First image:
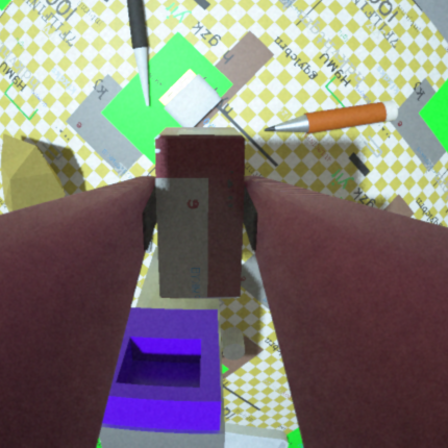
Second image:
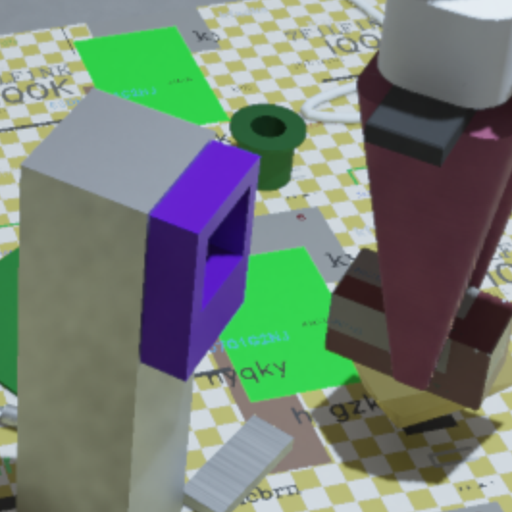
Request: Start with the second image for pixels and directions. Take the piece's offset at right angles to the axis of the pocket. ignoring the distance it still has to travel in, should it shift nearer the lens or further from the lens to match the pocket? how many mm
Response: further from the lens, 19.4 mm
